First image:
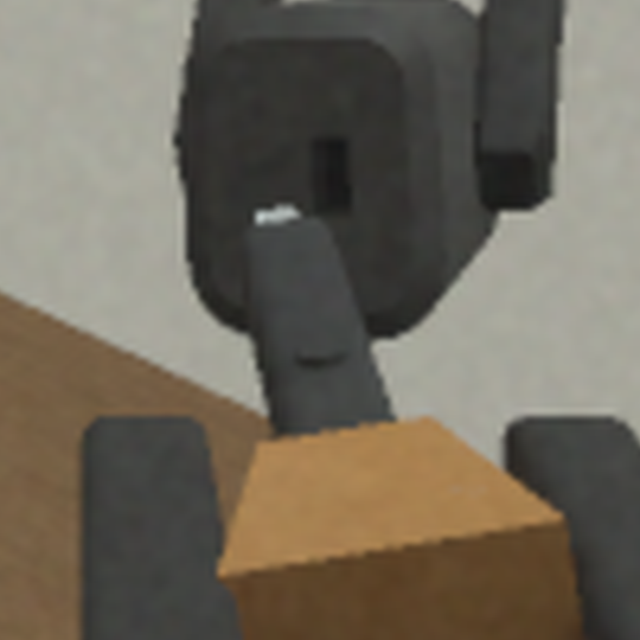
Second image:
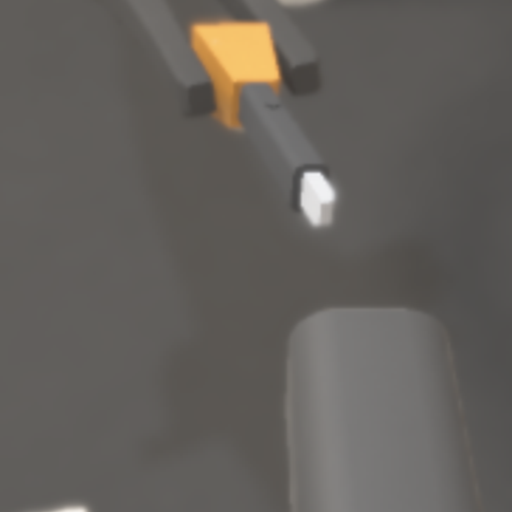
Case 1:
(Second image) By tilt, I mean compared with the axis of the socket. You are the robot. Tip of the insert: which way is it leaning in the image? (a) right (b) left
a
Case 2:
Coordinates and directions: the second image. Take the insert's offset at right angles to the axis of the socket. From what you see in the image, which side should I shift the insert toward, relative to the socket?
The right
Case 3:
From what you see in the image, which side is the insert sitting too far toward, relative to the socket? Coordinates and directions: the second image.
The left
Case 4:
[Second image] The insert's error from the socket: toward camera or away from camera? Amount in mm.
Away from camera, 1 mm.
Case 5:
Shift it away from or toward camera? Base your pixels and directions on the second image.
Toward
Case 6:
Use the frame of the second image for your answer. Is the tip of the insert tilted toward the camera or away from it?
toward
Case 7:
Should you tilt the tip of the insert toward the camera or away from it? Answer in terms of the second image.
away
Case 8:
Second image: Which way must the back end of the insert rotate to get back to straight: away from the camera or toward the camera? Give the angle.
Toward the camera, 11°
